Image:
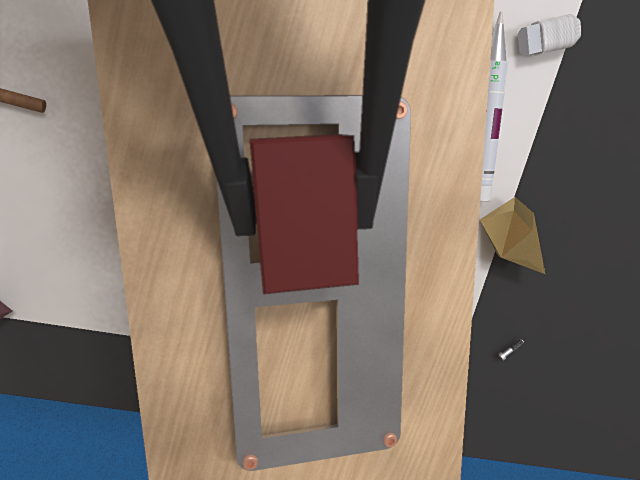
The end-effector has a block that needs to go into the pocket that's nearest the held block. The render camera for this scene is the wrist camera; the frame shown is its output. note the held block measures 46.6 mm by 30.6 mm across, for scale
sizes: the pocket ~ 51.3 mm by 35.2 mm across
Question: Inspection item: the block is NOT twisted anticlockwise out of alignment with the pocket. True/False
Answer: False

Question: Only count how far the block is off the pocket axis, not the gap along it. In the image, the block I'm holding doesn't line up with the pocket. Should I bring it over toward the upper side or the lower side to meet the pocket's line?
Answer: upper

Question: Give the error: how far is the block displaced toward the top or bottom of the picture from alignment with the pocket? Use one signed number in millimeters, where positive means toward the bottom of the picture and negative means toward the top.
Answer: +1.7 mm

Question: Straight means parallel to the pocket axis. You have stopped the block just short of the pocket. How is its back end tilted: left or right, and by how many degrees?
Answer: Left, 3°

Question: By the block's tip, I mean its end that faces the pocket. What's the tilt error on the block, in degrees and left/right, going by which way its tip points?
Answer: 3° right
